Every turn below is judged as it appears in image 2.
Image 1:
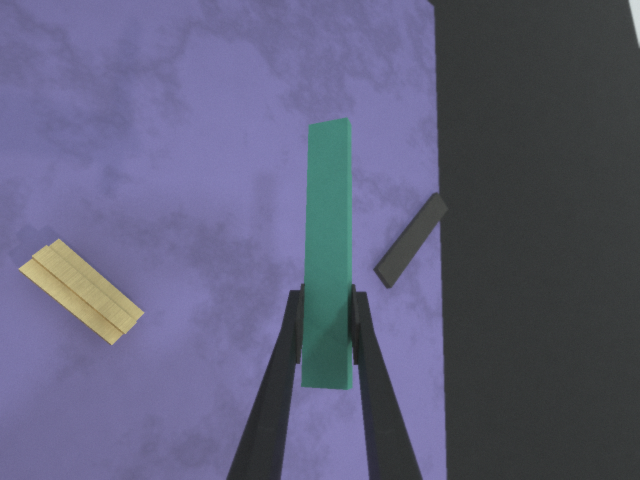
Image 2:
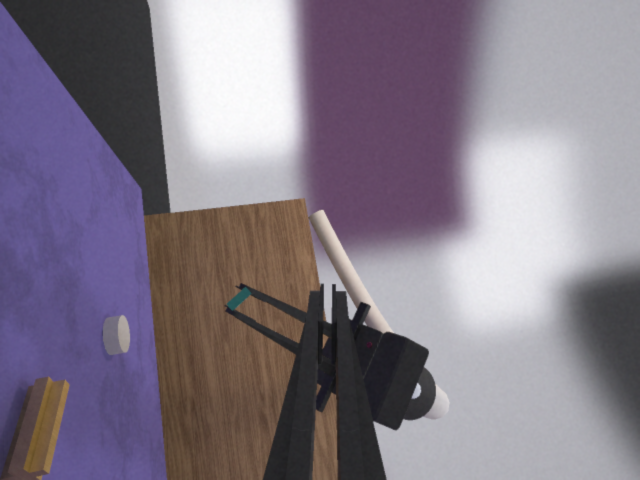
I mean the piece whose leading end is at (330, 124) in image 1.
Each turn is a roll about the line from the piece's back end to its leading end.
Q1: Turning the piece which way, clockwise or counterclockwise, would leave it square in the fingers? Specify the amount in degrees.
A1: Counterclockwise, 19.5 degrees
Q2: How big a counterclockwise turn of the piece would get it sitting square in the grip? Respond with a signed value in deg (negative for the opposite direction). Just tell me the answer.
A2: 19.5
